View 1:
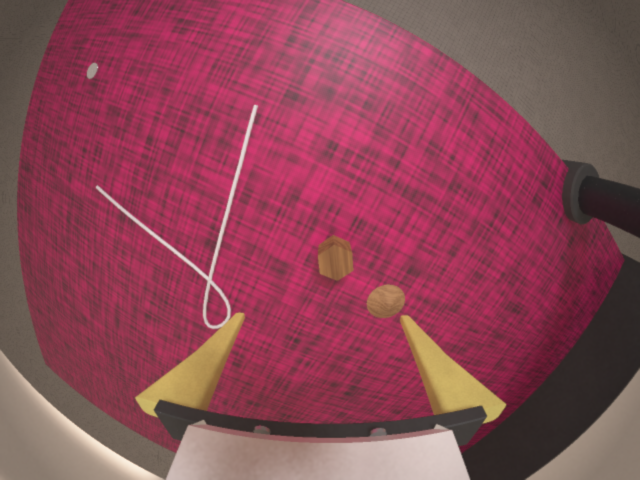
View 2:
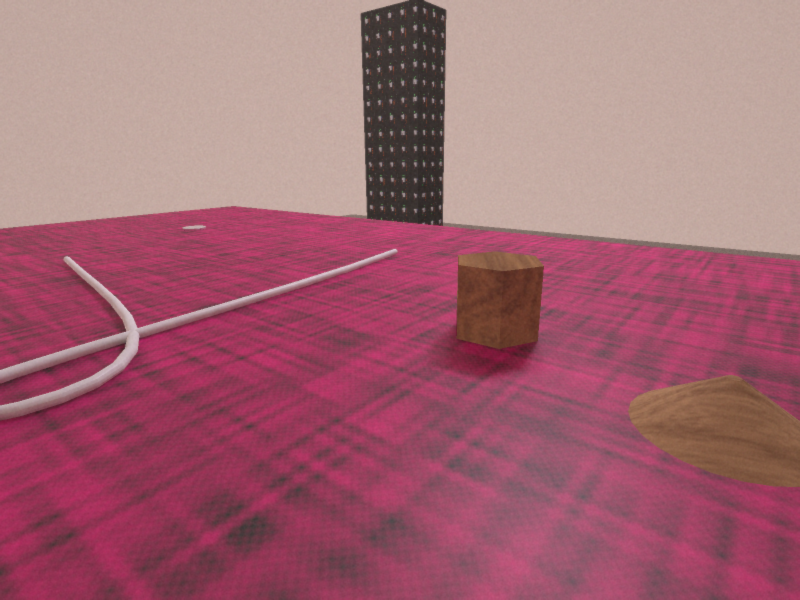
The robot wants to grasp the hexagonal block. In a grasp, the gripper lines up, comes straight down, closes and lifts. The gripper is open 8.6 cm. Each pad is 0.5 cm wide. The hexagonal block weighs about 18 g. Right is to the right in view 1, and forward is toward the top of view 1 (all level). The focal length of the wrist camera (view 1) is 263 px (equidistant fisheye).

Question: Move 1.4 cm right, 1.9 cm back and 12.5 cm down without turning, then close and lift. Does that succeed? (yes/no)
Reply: yes

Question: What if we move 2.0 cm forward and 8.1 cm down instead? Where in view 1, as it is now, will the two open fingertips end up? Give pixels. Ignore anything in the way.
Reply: (269, 237) and (377, 239)

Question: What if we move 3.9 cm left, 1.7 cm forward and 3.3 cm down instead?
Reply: (201, 263) and (330, 267)
